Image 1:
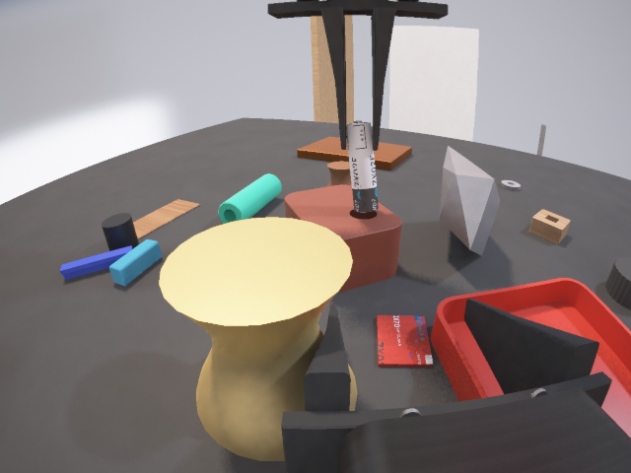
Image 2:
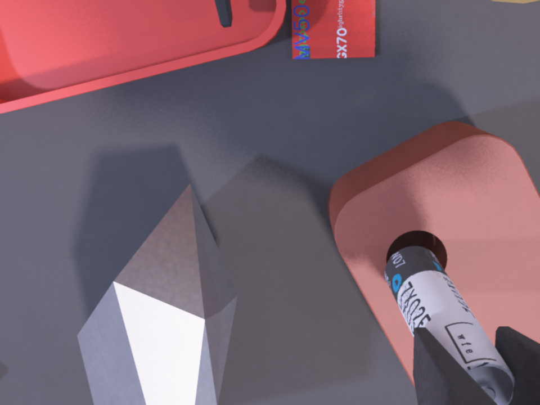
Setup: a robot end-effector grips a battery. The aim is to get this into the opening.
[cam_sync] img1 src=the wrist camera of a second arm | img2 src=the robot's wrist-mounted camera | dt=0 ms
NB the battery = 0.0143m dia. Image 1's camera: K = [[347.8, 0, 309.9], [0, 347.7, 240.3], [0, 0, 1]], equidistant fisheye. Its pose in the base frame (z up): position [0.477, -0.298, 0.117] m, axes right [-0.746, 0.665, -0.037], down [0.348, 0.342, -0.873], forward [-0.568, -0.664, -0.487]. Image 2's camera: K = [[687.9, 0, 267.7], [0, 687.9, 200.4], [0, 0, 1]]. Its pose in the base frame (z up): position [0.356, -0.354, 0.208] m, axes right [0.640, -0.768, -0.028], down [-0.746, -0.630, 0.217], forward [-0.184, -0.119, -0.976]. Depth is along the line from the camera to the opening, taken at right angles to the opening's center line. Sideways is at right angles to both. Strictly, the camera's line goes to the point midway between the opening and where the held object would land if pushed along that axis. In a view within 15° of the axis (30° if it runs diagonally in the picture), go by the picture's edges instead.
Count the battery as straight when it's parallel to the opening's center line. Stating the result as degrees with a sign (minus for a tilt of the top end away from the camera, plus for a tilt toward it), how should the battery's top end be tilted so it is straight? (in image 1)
+11°
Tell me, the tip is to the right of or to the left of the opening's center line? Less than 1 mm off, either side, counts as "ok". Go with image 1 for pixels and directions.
right
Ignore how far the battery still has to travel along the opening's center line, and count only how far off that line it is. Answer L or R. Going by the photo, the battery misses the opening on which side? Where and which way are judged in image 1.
R
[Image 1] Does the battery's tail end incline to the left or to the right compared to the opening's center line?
left
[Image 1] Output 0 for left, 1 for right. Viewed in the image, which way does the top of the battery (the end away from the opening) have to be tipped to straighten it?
1
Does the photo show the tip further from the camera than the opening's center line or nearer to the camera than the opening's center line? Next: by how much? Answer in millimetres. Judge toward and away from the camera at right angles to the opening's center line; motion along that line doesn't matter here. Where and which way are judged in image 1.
further, 2.3 mm
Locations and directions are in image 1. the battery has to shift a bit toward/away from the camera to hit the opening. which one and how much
toward, 2.3 mm
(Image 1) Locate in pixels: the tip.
[366, 209]
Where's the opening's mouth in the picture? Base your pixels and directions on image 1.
[363, 213]
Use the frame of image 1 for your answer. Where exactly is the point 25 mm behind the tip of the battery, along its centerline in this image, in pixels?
[362, 166]
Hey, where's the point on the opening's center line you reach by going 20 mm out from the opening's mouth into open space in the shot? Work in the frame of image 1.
[364, 180]
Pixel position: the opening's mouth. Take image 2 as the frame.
[416, 259]
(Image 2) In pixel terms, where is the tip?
[411, 269]
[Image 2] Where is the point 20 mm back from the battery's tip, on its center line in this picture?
[434, 310]
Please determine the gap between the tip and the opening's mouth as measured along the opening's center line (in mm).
1.6 mm
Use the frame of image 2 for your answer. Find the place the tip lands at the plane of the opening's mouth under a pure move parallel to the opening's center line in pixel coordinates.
[410, 267]
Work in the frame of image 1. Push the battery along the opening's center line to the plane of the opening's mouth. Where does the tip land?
[366, 211]
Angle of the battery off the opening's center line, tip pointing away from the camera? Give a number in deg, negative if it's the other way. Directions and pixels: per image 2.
-13
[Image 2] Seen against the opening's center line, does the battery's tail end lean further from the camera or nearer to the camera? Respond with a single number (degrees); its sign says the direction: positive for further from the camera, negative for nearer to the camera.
+13
